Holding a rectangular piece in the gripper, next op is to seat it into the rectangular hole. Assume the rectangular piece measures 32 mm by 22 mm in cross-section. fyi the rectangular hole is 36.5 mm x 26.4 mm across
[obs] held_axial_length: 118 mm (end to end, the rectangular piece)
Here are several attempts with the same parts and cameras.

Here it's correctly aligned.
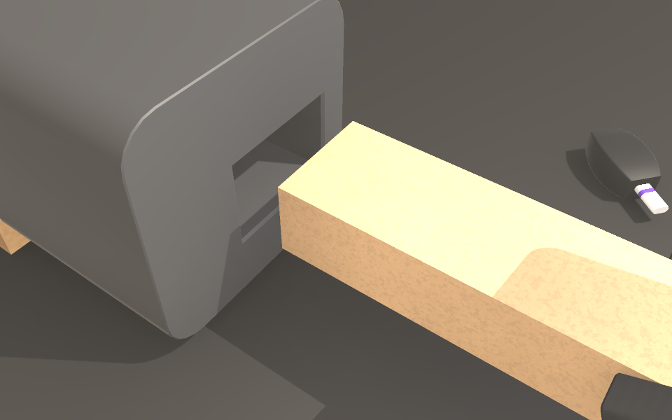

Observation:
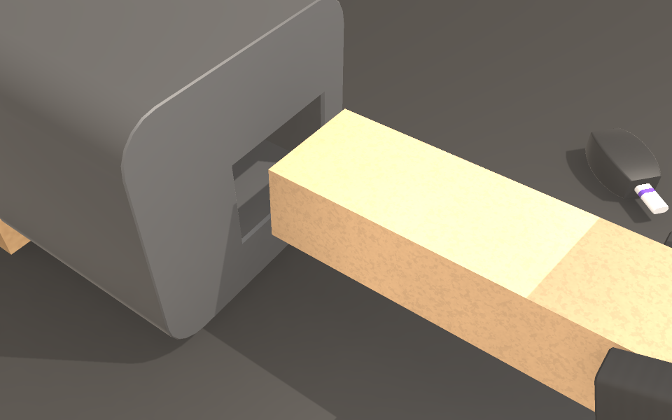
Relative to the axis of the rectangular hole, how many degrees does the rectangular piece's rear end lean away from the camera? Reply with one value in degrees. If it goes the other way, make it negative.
0
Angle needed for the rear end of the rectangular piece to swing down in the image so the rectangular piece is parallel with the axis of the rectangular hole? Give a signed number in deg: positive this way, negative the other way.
0
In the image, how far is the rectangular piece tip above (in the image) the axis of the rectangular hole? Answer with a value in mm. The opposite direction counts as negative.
2.1
